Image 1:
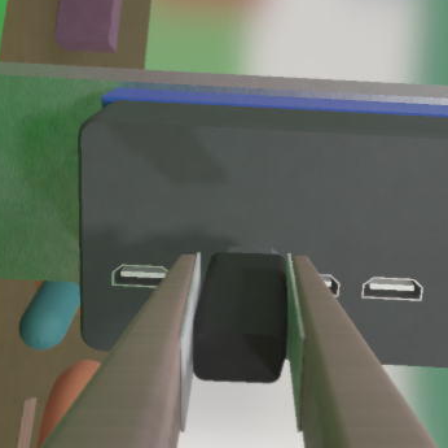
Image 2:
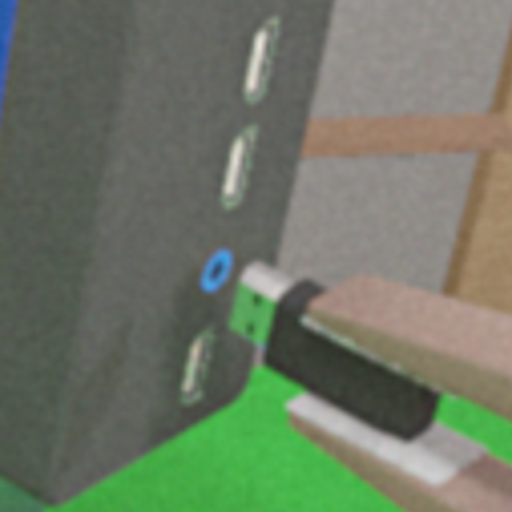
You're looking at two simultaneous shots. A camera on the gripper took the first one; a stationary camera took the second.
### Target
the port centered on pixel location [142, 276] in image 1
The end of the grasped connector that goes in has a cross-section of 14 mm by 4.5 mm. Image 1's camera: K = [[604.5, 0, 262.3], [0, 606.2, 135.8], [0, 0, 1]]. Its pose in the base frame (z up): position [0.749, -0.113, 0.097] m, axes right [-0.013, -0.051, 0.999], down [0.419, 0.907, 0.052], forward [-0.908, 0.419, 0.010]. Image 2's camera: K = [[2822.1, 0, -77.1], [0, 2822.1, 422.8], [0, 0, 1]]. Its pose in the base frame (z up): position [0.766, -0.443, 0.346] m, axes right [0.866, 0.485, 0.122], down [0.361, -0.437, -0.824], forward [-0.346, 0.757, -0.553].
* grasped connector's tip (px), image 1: [250, 256]
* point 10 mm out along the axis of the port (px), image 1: [134, 294]
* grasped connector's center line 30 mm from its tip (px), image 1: [241, 326]
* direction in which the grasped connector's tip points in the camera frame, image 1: [0.03, -0.23, 0.97]
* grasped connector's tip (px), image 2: [241, 298]
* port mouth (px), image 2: [196, 368]
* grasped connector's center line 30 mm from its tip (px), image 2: [382, 376]
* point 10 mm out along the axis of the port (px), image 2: [239, 391]
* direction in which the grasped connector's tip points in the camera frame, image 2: [-0.75, -0.47, 0.47]
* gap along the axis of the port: 13.8 mm
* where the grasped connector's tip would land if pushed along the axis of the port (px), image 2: [179, 265]
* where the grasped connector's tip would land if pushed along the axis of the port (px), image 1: [251, 233]
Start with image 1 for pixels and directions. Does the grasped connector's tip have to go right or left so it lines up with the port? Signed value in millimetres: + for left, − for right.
+23.8
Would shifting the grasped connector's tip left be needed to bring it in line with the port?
yes
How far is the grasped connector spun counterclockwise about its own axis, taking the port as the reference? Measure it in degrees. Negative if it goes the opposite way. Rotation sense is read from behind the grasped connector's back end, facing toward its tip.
+2
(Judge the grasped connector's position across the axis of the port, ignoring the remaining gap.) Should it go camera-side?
No.
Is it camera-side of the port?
Yes.
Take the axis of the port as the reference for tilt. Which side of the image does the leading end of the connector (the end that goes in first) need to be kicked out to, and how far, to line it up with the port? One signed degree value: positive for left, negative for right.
2°
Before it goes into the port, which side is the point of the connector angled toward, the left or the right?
It's angled toward the right.
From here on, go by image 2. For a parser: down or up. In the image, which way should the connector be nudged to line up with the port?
down
